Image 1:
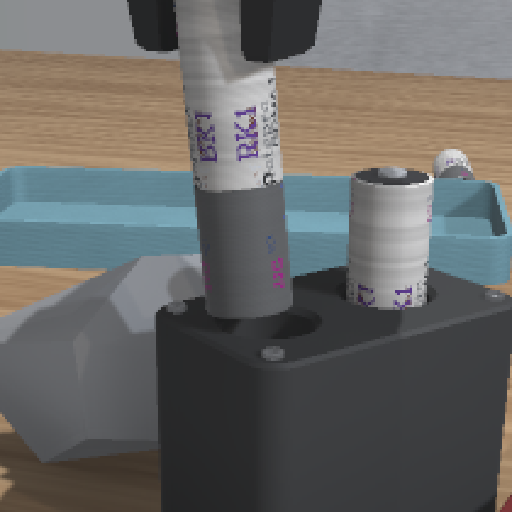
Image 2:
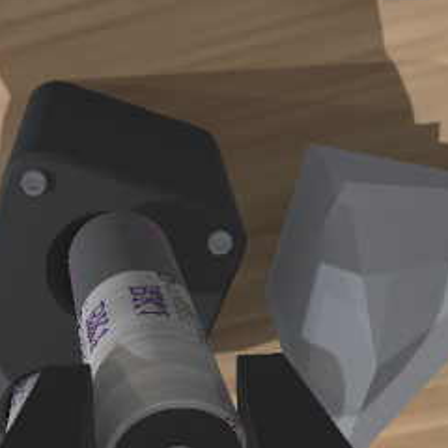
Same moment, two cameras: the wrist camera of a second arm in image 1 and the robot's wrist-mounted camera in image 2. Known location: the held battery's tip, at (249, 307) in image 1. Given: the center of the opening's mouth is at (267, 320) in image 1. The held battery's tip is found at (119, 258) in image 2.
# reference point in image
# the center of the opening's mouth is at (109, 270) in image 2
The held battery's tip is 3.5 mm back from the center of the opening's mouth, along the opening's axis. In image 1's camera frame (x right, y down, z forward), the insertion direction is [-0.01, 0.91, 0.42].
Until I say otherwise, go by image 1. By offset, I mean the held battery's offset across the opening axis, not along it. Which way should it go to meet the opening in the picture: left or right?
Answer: Right
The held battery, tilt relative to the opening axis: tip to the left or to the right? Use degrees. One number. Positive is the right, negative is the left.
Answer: 5.3
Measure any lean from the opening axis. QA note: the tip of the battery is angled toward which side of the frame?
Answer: Right
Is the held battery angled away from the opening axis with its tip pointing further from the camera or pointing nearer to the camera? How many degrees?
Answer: 3.0° nearer
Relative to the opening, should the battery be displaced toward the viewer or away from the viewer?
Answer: Away from the viewer
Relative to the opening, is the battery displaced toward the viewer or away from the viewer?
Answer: Toward the viewer
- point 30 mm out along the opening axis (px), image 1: (269, 181)
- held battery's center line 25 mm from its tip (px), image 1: (238, 189)
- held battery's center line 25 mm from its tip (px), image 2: (136, 320)
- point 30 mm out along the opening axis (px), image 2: (107, 348)
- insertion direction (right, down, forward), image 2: [-0.01, -0.48, 0.88]
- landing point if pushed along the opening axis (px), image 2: (119, 250)
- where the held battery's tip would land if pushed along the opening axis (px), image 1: (249, 323)
